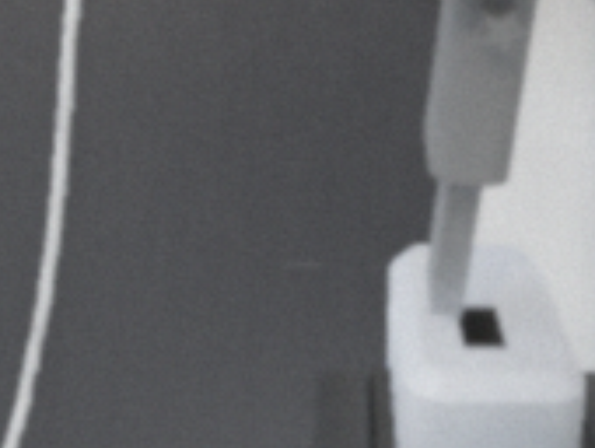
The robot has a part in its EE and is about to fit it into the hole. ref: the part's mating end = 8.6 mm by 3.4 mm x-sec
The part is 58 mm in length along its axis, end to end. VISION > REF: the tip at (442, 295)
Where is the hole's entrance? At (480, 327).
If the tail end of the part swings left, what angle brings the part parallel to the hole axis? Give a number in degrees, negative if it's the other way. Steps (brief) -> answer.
Tip at (442, 295)
30 mm back along its center line: (484, 26)
If it were straight, that would be at (456, 19)
The difference has a component of 28.0 px right
At about 10.4 px/mm, that's 28.0 / 10.4 = 2.7 mm
Its tail end leans asin(2.7 / 30) = 5° that way, so its tip points left
Answer: 5
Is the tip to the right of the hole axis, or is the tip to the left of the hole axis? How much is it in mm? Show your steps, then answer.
Tip at (442, 295), hole at (480, 327)
Gap along the axis ≈ 3.9 mm
Pushed straight in, it lands at (441, 328)
Its miss has a component of 38.8 px left
Scale that way ≈ 9.24 px/mm
Offset = 38.8 / 9.24 = 4.2 mm
Answer: 4.2 mm left
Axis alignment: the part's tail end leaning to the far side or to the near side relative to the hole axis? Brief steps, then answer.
If it were straight, the part would be seen about 64° from end-on
It's seen about 60° from end-on
Its tail end leans 64 - 60 = 4° to the near side, so its tip points to the far side
Answer: Near side
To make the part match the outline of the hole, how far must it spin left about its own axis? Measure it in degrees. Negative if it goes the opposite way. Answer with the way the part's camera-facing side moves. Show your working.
Across its tip, its midline runs from (427, 294) to (458, 297)
Matched to the hole, that would run from (427, 294) to (457, 297)
So it's rolled about 1° left
Answer: -1
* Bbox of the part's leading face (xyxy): [426, 275, 460, 317]
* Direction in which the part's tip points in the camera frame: [-0.09, 0.89, 0.45]
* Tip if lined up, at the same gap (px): (482, 294)
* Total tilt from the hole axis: 6°
